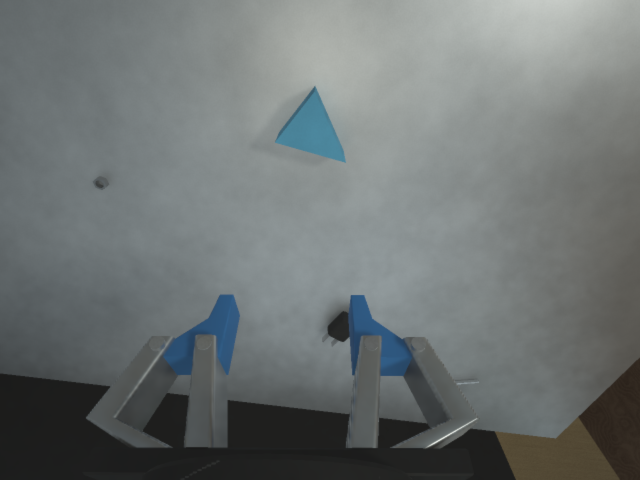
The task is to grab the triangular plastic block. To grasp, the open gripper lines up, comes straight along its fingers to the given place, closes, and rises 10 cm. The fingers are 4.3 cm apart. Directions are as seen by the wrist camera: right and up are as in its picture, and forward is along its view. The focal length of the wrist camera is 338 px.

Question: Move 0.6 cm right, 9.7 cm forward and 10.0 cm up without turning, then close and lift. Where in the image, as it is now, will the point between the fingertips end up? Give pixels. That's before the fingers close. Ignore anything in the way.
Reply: [313, 127]

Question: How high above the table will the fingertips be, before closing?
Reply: 4.2 cm

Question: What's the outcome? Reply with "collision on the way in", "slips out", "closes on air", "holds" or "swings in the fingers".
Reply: closes on air
